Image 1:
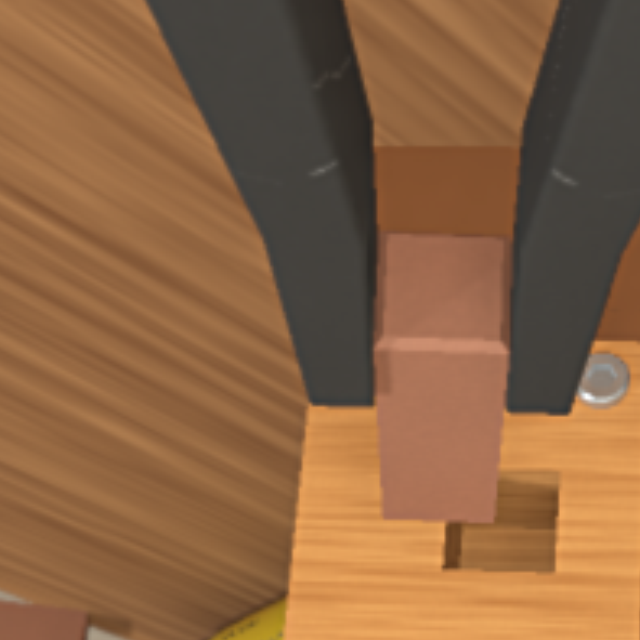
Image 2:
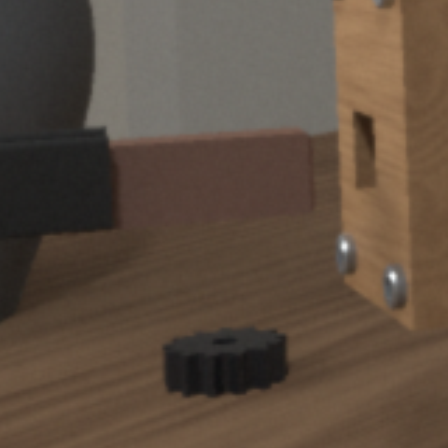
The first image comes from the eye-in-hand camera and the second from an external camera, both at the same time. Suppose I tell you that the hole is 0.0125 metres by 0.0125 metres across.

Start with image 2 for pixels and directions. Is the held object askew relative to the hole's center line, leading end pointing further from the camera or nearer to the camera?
Nearer
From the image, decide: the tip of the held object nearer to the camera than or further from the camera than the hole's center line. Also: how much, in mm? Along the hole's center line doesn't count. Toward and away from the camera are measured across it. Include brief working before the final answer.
Image 2: leading end at [309, 168], hole at [364, 154]
Image 1: leading end at [440, 473], hole at [501, 519]
Let g be the gap along the axis, d the offset away from image 2's camera, and s the offset downward in image 2
s ≈ 1.5 mm
In image 2 it looks 8.2 mm out along the axis: 0.97 g + 0.25 d = 8.2
In image 1 it looks -5.7 mm across the axis (right is positive): 1.0 d + 0.06 s = -5.7
Solving: g = 9.9 mm, d = -5.8 mm
=> 5.8 mm nearer
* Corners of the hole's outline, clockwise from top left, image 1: [450, 467], [560, 470], [554, 573], [442, 569]
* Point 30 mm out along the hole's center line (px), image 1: [481, 387]
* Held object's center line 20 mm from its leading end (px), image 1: [441, 382]
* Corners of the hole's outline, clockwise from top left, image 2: [352, 109], [373, 117], [377, 200], [355, 189]
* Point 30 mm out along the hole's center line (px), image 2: [164, 172]
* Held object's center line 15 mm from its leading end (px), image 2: [205, 176]
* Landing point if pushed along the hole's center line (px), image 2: [375, 162]
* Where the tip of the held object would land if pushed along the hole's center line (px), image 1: [448, 513]
